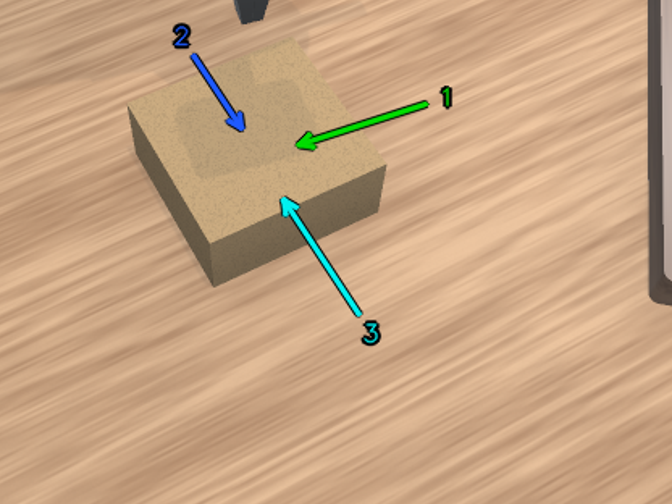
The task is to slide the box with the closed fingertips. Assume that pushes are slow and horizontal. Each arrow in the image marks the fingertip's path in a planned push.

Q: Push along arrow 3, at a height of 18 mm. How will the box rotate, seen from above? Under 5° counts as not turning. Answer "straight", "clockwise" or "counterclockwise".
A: straight
